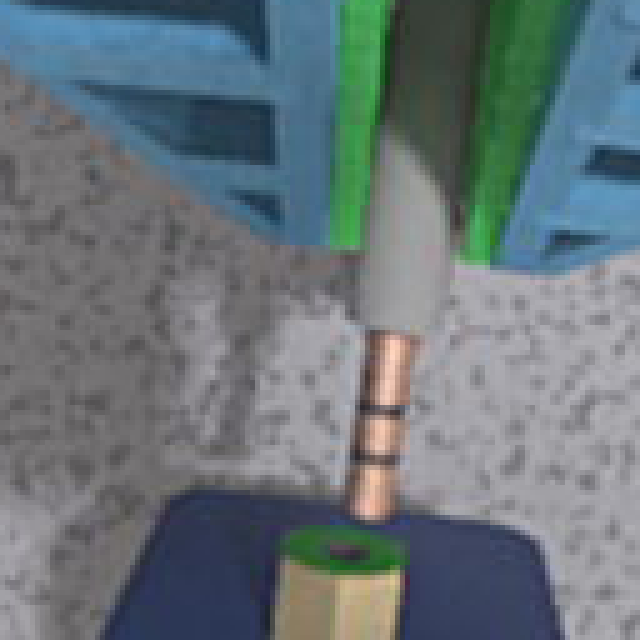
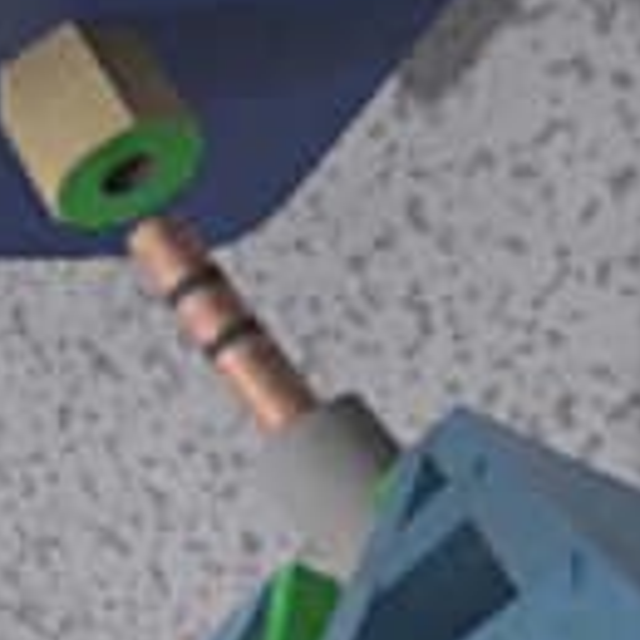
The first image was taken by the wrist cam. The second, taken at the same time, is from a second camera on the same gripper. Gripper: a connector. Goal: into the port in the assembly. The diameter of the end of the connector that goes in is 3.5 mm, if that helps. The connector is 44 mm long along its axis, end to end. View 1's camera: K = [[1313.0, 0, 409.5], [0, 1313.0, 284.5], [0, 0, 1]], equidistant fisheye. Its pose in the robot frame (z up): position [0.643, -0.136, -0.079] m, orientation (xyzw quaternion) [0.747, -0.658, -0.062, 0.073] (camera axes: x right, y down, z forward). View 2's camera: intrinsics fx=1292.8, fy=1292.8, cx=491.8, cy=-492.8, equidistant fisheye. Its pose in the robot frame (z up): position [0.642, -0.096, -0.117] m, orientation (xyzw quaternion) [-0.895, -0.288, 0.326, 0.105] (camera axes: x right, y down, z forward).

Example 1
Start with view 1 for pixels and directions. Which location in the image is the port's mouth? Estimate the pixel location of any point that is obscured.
(343, 551)
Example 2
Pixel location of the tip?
(364, 516)
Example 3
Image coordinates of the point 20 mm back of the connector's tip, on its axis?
(406, 238)
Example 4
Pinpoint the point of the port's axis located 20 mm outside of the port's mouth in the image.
(376, 277)
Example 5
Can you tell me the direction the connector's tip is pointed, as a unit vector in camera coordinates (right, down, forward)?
[-0.15, 0.98, 0.13]
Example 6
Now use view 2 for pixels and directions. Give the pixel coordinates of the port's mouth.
(129, 174)
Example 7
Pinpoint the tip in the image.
(150, 224)
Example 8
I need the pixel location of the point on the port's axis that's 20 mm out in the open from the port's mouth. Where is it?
(343, 471)
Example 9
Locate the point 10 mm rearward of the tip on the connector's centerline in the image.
(256, 370)
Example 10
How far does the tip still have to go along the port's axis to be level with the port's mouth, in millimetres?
3 mm
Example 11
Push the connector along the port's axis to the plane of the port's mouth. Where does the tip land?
(127, 188)
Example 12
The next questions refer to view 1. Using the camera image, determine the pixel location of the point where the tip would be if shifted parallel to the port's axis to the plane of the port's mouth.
(360, 550)
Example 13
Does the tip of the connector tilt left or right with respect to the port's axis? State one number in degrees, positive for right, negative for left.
-1
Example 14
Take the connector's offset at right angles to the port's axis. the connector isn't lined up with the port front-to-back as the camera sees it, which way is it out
back, away from the camera
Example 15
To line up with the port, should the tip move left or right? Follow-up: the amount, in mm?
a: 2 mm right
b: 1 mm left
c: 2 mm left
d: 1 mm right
b
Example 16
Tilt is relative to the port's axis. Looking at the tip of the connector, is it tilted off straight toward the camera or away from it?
Toward
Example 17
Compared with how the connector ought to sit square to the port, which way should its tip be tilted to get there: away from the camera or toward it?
Away from the camera
